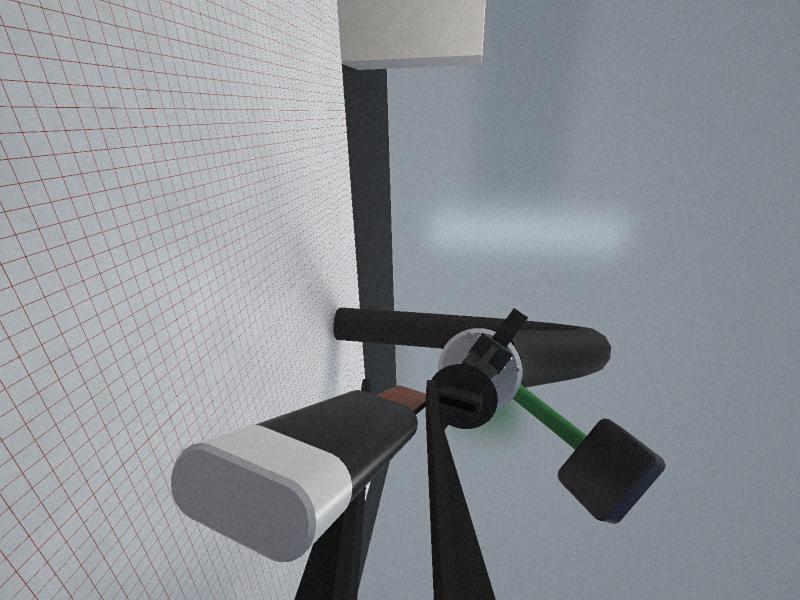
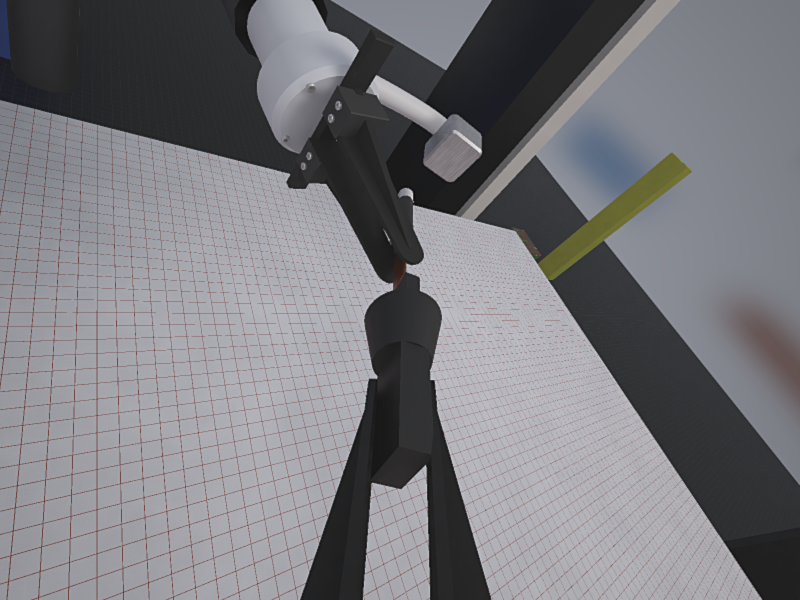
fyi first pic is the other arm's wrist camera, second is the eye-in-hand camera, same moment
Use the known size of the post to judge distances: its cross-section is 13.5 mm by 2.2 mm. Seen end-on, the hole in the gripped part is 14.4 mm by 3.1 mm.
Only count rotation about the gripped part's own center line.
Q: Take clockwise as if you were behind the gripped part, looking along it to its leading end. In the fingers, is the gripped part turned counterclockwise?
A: no
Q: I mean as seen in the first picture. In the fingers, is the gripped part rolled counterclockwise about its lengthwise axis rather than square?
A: yes
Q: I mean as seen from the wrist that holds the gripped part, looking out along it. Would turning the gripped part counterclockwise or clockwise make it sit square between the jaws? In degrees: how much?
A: 23° counterclockwise
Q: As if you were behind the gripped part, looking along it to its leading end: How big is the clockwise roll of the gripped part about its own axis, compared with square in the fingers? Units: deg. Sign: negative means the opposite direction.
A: 23
